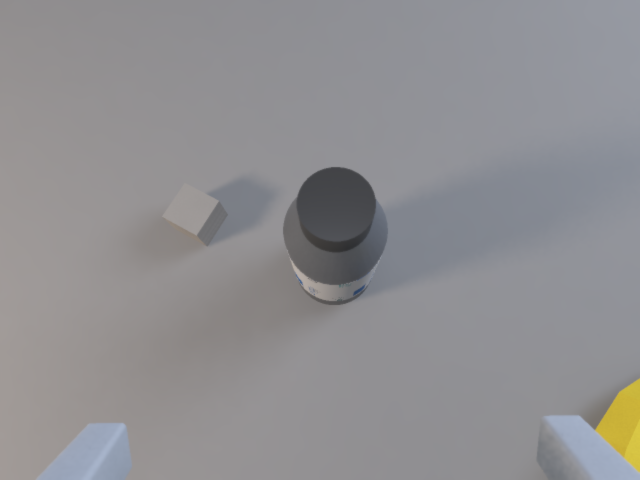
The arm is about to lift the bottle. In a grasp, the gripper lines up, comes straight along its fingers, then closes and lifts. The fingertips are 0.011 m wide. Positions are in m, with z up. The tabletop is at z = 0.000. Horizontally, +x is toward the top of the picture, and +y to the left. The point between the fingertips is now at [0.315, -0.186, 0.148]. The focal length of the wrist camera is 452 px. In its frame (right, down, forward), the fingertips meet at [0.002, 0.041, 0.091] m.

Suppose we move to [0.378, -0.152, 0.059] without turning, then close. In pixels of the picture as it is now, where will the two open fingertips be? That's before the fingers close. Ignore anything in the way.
[157, 256] and [348, 251]

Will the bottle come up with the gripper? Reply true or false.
false

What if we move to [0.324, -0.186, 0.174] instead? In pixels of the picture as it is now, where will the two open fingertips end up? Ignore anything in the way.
[63, 410] and [606, 401]

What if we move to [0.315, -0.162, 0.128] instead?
[66, 434] and [403, 428]
